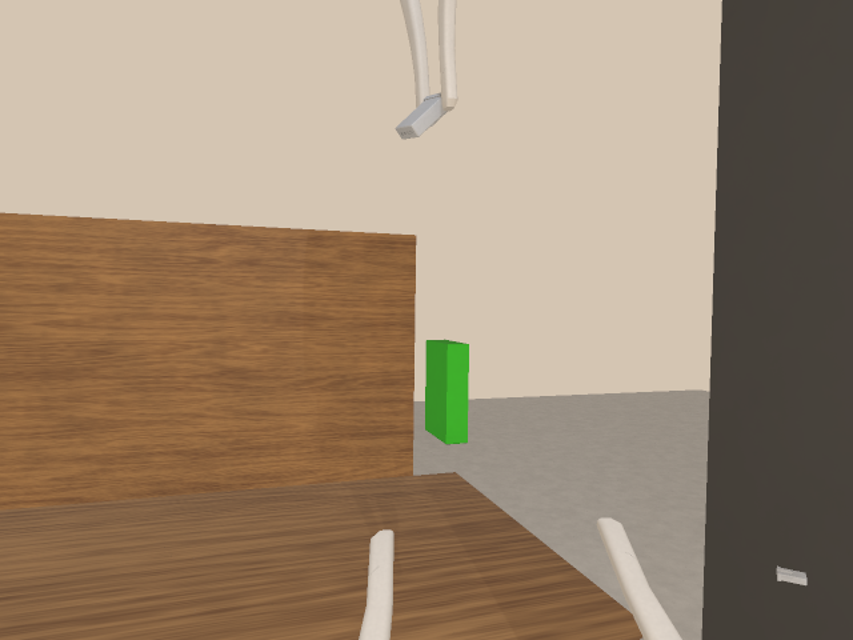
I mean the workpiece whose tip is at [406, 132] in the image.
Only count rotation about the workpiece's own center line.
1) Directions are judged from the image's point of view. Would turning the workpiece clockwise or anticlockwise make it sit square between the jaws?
Anticlockwise
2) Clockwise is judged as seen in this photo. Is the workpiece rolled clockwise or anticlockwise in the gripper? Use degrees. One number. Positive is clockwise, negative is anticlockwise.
13
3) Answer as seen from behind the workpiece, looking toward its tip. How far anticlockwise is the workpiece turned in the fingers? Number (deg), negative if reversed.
13
